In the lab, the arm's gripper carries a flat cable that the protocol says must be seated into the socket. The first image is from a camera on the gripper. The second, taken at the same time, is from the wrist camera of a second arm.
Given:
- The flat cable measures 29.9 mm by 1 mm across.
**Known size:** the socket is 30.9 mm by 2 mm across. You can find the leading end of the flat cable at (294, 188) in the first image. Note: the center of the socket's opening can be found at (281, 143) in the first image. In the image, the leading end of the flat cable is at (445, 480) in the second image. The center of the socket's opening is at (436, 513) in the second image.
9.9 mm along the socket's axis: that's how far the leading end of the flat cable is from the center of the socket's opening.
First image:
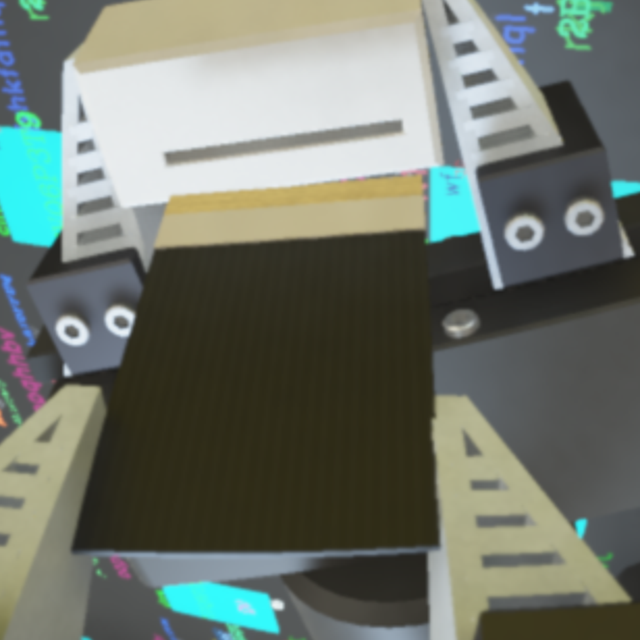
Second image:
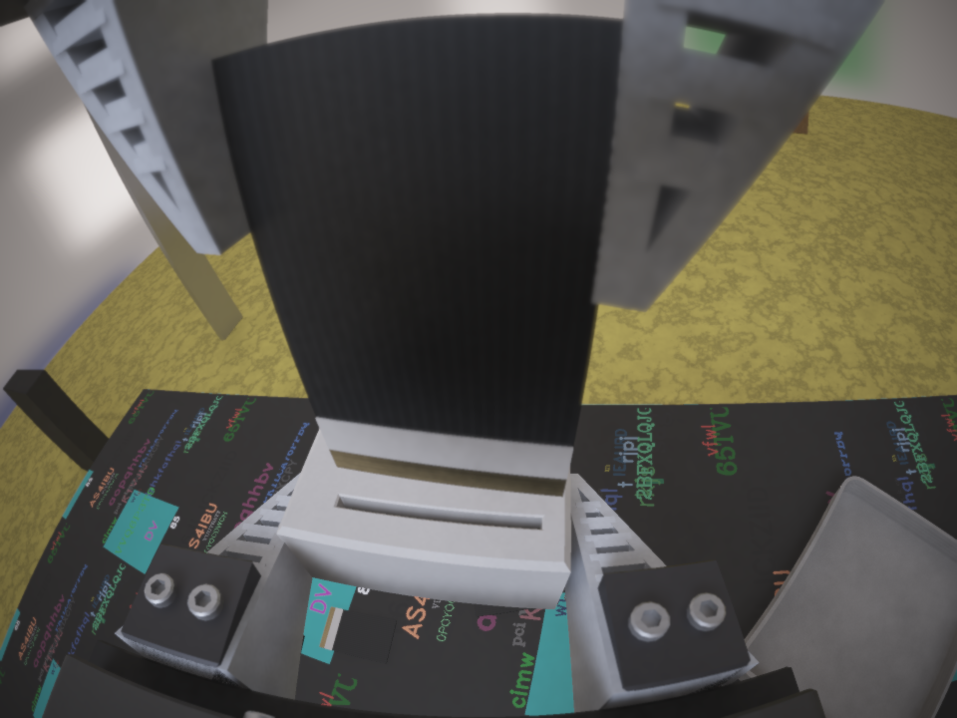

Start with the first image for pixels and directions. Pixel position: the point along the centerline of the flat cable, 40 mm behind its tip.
(259, 459)
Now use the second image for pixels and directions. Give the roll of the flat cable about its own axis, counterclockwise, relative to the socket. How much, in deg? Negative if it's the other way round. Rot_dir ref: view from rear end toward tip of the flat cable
-3
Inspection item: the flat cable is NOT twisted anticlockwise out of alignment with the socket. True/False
True
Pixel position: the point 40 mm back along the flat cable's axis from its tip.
(401, 154)
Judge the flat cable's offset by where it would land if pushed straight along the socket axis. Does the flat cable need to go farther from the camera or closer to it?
Farther from the camera, by 1.0 mm.
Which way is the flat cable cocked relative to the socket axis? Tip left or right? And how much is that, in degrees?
right, 1°
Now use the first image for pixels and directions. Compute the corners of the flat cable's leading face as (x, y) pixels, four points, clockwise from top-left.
(172, 194), (419, 174), (420, 182), (174, 201)
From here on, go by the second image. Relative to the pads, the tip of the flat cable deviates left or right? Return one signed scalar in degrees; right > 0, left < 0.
+1
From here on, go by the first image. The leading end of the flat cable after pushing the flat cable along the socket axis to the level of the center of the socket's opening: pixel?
(298, 143)
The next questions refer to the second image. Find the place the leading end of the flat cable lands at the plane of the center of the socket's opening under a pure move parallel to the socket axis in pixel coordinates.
(450, 517)
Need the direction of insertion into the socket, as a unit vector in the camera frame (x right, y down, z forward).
[0.02, 0.75, 0.66]
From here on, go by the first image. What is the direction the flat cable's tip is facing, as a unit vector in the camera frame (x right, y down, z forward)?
[0.04, -0.52, 0.85]
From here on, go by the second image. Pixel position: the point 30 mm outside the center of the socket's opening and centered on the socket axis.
(409, 358)
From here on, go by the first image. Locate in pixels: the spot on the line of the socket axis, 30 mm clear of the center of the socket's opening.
(260, 303)
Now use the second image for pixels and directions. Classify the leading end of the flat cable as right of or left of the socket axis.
right
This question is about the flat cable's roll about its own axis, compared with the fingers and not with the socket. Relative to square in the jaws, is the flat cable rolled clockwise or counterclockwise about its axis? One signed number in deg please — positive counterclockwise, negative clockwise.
+7
